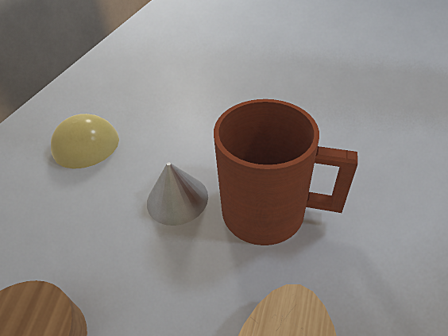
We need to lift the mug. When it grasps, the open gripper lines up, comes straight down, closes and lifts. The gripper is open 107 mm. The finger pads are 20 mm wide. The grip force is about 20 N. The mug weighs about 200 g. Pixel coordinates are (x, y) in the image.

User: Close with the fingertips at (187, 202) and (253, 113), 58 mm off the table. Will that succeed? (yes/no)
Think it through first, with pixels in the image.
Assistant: Way in: clear.
The fingers overlap it by 33 mm from their tips.
They meet a corner or a slope.
That's too steep for friction to hold.
Answer: no
